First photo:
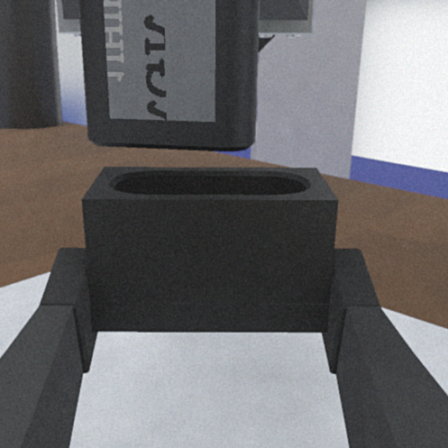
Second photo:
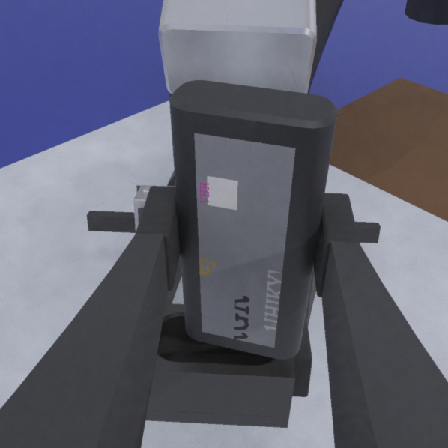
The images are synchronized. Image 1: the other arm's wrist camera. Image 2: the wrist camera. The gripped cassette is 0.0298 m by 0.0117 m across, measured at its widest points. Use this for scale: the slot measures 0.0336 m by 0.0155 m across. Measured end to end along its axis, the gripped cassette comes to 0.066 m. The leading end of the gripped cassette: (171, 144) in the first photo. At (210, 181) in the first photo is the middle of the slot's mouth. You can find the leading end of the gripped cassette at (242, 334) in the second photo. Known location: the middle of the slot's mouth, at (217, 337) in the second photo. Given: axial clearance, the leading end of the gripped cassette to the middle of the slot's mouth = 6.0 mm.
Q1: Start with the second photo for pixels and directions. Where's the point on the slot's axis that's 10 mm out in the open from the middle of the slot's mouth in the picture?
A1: (216, 312)
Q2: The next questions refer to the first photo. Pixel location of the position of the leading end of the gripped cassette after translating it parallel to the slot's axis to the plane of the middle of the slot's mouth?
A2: (172, 177)
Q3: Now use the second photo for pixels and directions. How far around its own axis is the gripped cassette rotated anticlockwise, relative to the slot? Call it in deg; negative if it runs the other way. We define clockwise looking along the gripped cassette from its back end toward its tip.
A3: -12
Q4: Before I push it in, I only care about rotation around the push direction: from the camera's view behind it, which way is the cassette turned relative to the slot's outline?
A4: Clockwise
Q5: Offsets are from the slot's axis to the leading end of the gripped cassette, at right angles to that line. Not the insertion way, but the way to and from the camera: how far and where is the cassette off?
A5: 3.5 mm too close to the camera
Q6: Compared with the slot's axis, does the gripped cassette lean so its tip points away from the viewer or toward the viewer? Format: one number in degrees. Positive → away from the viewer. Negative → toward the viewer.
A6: 1
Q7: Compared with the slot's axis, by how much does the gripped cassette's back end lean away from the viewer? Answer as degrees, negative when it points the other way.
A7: -1
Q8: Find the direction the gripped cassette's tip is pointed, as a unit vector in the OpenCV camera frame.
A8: [-0.01, 0.76, 0.65]
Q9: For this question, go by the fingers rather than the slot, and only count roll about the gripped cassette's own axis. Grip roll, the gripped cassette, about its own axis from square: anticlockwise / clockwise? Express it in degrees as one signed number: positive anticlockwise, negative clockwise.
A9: -12
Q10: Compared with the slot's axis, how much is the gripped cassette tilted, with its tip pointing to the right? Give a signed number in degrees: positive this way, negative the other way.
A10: 0
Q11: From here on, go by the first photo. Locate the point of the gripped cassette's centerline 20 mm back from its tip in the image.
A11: (169, 22)
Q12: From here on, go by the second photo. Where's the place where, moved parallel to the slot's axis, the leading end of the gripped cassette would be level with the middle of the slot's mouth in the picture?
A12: (242, 348)
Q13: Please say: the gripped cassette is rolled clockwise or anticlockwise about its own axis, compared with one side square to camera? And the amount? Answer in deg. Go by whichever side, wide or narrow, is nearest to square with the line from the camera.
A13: clockwise, 12°
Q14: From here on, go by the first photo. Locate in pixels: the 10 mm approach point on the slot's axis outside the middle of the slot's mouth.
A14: (210, 124)
